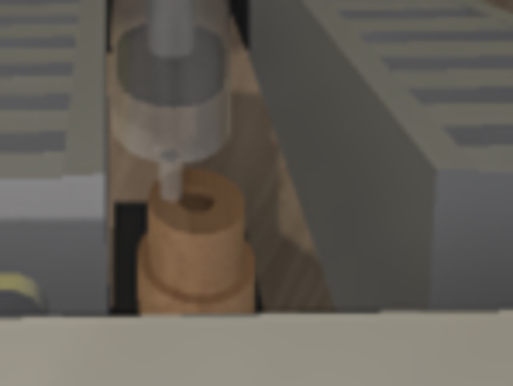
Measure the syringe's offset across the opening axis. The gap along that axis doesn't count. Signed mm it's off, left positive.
4.5 mm

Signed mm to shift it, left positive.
-4.5 mm

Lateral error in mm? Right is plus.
-4.5 mm
